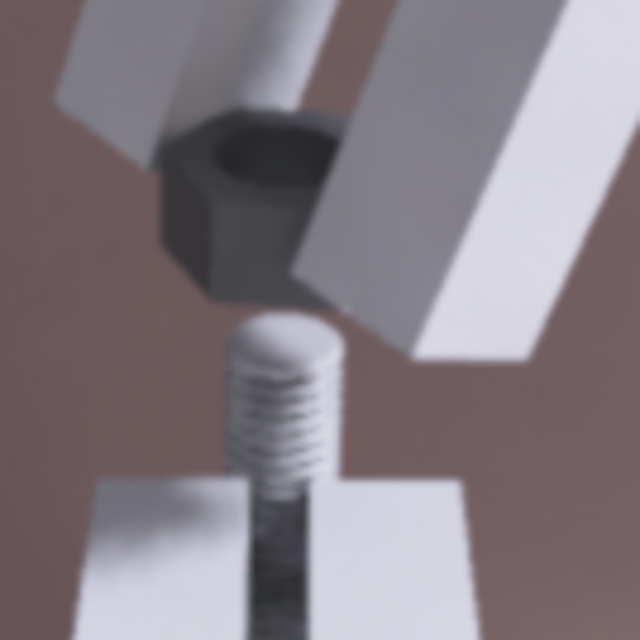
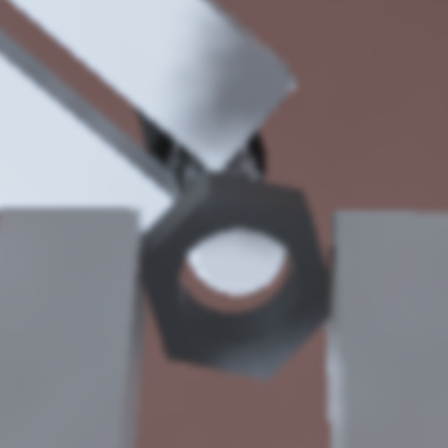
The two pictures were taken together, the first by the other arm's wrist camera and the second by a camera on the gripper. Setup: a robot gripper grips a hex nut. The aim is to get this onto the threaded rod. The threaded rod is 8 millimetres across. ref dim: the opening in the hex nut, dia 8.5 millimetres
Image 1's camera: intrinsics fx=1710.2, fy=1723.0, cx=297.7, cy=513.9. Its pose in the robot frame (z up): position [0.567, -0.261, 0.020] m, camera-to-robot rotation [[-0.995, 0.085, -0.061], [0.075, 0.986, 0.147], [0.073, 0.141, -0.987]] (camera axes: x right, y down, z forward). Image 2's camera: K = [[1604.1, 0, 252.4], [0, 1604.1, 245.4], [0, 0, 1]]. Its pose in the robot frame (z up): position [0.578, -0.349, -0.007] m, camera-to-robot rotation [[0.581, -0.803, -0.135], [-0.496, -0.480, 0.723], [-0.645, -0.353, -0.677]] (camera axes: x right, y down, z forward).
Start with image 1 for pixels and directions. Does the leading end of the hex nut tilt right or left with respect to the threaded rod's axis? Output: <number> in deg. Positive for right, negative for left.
-2
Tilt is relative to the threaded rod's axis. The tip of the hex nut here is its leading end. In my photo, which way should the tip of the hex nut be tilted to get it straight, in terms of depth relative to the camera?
Toward the camera
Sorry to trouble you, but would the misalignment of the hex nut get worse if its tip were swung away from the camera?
Yes
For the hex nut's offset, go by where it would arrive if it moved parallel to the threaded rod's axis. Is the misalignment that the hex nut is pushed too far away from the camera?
No
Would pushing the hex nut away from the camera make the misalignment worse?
No
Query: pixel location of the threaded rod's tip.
(283, 341)
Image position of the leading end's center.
(278, 256)
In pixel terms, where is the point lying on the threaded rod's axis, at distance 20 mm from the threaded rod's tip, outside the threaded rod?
(286, 41)
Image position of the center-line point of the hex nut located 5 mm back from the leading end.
(282, 183)
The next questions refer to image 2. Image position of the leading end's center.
(233, 258)
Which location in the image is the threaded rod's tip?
(239, 248)
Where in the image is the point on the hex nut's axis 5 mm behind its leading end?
(237, 280)
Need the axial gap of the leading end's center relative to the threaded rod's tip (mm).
7
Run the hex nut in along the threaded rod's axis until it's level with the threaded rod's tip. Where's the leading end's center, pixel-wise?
(224, 230)
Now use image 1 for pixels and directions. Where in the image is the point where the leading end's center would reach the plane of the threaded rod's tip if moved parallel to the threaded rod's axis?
(277, 356)
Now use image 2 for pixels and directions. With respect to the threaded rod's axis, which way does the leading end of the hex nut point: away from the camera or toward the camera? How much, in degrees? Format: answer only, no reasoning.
1° away
